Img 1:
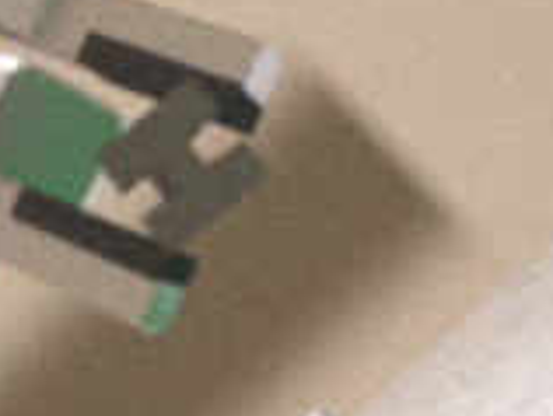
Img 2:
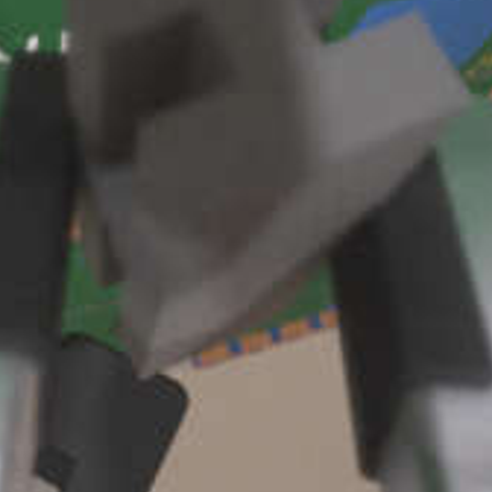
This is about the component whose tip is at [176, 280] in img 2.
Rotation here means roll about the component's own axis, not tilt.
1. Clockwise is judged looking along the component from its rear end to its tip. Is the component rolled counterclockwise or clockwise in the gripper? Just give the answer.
counterclockwise
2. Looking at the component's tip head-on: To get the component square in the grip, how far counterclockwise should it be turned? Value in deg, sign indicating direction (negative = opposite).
28
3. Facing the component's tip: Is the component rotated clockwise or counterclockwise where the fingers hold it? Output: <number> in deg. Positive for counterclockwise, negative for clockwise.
-28
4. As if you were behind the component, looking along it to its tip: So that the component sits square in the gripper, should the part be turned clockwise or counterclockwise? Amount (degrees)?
clockwise, 28°
